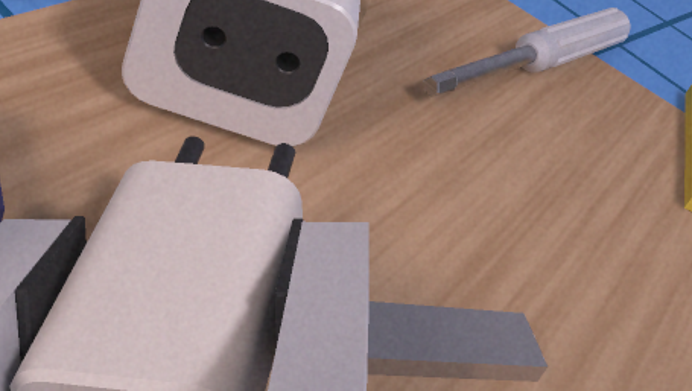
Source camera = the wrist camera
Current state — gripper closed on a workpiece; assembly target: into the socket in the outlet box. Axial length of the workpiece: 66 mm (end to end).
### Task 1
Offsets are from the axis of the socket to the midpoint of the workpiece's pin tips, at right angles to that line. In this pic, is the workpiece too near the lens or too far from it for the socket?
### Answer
Too near
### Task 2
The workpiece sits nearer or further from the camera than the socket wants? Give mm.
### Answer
Nearer, 2 mm.
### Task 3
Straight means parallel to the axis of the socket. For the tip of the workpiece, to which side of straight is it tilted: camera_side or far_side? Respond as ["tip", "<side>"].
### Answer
["tip", "camera_side"]
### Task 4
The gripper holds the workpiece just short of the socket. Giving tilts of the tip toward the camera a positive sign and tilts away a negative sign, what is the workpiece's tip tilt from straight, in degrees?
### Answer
+4°
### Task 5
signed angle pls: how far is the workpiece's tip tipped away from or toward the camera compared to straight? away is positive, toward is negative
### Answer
-4°
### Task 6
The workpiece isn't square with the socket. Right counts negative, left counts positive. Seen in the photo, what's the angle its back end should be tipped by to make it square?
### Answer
-4°
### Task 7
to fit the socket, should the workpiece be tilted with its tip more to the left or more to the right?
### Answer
left
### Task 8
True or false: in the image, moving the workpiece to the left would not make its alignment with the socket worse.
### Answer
True
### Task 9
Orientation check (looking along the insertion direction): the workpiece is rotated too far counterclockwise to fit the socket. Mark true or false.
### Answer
True
